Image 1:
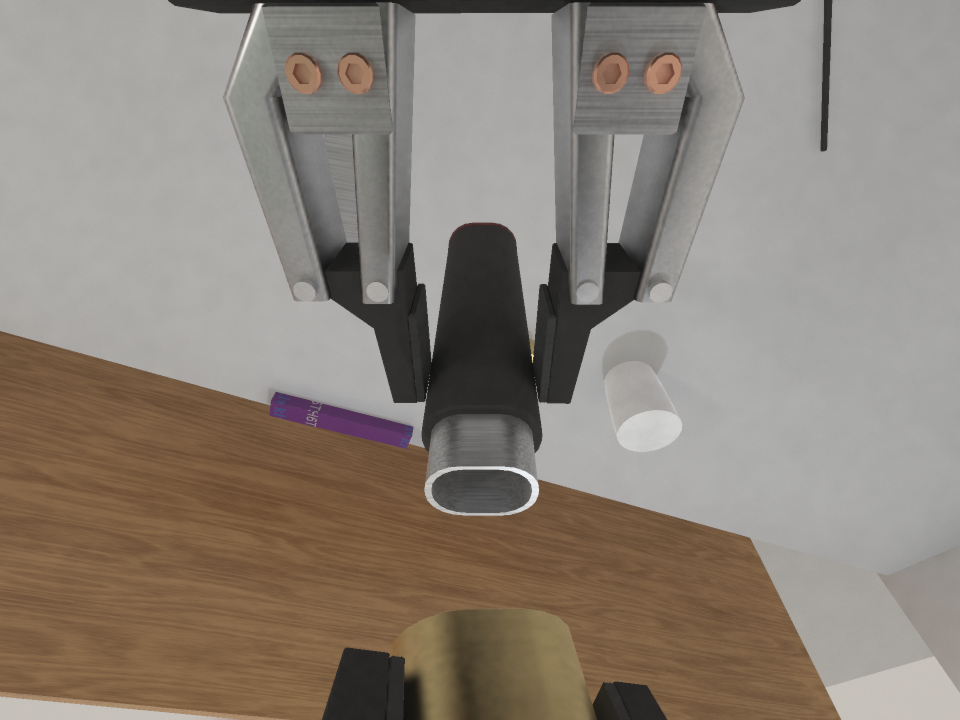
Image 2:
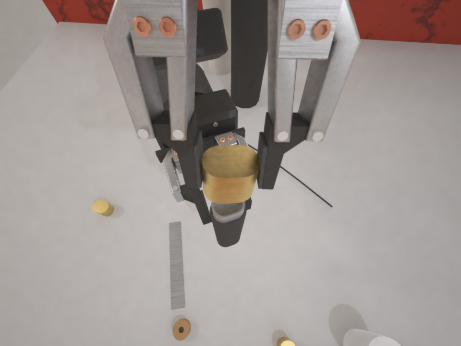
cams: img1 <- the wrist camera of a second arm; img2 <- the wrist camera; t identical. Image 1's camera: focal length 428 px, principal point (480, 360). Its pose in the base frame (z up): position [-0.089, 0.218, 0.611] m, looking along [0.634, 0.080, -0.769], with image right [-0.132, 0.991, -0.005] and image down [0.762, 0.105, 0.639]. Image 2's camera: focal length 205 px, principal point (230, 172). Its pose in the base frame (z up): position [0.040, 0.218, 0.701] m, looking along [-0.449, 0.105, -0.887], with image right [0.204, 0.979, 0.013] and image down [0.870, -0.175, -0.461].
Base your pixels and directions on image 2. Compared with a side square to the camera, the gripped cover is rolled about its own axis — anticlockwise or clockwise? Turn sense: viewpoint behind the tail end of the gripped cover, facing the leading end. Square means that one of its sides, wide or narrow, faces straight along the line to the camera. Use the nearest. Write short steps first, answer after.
Across its leading end, its midline runs from (203, 188) to (252, 185)
Square to the camera, that would run from (203, 184) to (253, 189)
So it's rolled about 12° anticlockwise
Answer: Anticlockwise

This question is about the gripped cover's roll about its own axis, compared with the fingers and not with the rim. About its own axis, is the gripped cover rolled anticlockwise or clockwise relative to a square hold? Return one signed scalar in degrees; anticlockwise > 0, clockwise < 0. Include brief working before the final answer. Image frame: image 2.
Across its leading end, its midline runs from (203, 188) to (252, 185)
Square in the fingers, that would run from (203, 185) to (253, 188)
So it's rolled about 8° anticlockwise
Answer: +8

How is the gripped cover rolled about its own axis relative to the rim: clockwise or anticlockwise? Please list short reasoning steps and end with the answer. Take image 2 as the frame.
Across its leading end, its midline runs from (203, 188) to (252, 185)
Matched to the rim, that would run from (203, 192) to (251, 181)
So it's rolled about 12° clockwise
Answer: Clockwise

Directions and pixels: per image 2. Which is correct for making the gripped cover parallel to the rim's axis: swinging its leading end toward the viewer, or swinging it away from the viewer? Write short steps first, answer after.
Leading end at (228, 186)
20 mm back along its center line: (230, 164)
If it were straight, that would be at (228, 171)
The difference has a component of 7.5 px away from the viewer
At about 1.68 px/mm, that's 7.5 / 1.68 = 4.5 mm
Its tail end leans asin(4.5 / 20) = 13° that way, so its leading end points toward the viewer
Answer: Away
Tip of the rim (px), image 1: (481, 492)
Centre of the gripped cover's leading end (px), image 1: (481, 652)
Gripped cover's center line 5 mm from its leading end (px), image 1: (485, 687)
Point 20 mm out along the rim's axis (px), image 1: (481, 588)
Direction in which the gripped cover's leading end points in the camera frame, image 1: [-0.13, -0.47, 0.87]
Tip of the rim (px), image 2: (228, 203)
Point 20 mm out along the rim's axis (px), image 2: (228, 193)
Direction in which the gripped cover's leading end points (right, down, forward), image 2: [-0.07, 0.65, 0.75]
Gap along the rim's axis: 29.9 mm
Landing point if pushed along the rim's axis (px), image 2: (228, 203)
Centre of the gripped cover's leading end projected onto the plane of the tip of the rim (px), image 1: (481, 492)

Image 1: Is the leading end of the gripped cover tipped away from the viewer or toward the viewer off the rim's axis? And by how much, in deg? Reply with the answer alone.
11° away
